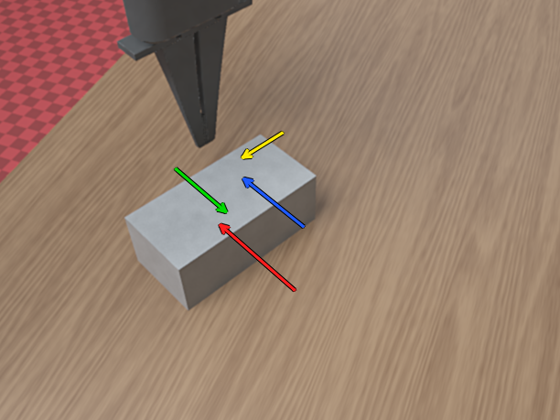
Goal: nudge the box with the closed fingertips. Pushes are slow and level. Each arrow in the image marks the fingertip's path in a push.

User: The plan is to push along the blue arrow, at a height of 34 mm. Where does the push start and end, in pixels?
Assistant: From [303, 226] to [244, 179]

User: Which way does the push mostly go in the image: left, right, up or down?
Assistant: left

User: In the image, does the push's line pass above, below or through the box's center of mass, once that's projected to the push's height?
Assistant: Above it

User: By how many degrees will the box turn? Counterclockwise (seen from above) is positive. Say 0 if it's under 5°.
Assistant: 32
